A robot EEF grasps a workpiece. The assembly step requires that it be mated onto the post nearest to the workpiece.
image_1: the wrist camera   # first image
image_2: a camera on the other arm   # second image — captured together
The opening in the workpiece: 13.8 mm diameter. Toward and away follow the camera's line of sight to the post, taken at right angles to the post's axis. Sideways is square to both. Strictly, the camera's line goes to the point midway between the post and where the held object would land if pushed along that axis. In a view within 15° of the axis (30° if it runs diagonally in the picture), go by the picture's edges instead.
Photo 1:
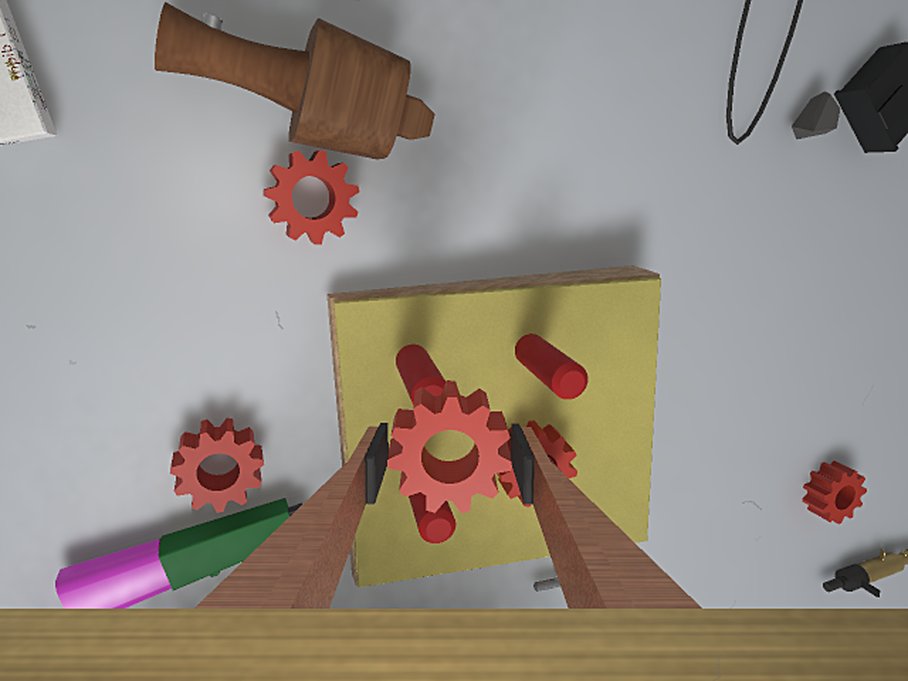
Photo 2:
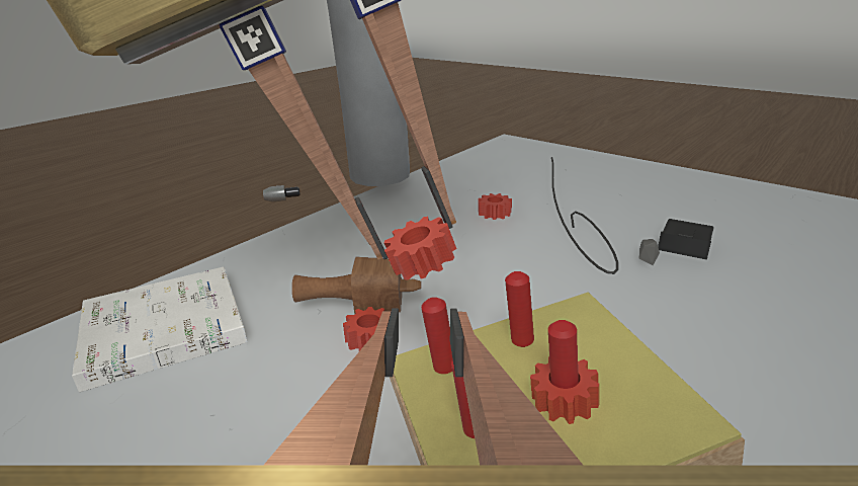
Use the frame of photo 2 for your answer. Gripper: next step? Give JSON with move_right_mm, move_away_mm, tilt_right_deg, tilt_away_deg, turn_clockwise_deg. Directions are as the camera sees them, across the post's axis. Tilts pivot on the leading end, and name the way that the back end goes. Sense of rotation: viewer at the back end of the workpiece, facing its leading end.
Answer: {"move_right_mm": -0.1, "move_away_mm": 1.6, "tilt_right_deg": 11, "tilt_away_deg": 1, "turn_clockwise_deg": 0}
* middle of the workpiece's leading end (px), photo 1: x=449, y=436
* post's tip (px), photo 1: x=432, y=398
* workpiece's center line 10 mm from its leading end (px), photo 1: x=449, y=452
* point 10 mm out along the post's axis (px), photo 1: x=438, y=409
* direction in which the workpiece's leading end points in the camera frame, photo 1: [-0.03, -0.25, 0.97]
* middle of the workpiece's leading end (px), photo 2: x=425, y=258
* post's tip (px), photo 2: x=432, y=302
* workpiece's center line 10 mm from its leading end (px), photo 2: x=417, y=240
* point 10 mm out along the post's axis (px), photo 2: x=429, y=284
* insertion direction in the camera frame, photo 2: [0.15, 0.86, 0.49]
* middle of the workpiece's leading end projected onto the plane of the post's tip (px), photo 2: x=433, y=303
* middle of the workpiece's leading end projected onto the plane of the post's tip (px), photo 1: x=432, y=403

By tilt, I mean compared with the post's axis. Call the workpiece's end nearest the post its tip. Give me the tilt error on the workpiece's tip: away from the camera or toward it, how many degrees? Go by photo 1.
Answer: Away from the camera, 5°

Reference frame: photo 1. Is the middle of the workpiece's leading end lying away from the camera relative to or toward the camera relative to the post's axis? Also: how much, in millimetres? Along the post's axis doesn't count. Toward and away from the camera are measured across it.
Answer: 1.3 mm away

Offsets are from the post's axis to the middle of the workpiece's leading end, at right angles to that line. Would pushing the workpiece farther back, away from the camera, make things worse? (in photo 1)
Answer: Yes
